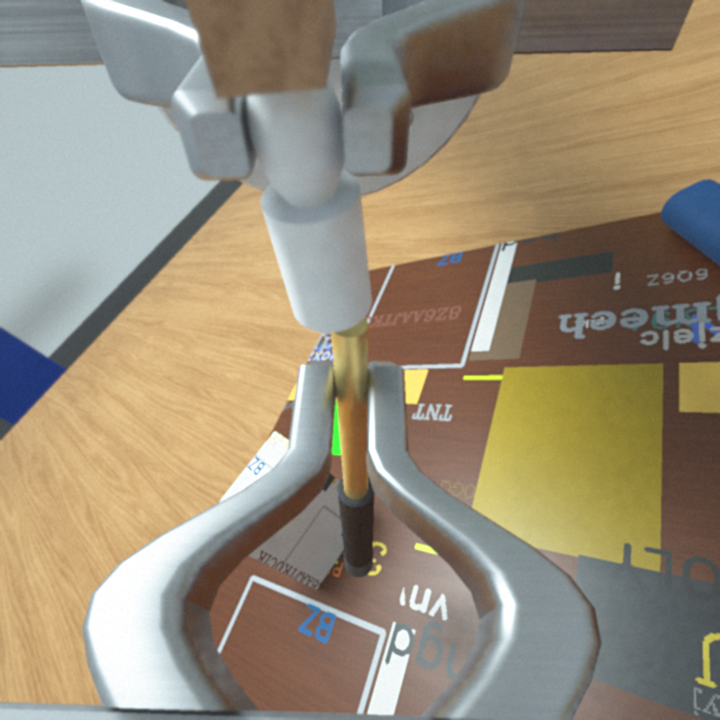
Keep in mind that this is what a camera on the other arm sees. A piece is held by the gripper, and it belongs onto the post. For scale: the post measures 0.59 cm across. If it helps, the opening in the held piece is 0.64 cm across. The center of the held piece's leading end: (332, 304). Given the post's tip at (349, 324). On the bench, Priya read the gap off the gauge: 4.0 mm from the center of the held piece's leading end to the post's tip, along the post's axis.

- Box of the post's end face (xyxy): [330, 311, 368, 337]
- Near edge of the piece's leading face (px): (334, 333)
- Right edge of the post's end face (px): (368, 323)
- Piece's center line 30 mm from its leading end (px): (288, 84)
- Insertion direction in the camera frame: [0.01, 0.67, 0.74]
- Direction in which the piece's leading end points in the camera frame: [0.09, 0.61, 0.79]
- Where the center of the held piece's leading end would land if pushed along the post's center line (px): (334, 323)

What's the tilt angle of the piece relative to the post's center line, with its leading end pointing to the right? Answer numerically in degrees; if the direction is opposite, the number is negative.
5

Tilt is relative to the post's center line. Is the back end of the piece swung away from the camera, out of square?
No
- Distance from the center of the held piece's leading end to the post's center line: 2.4 mm
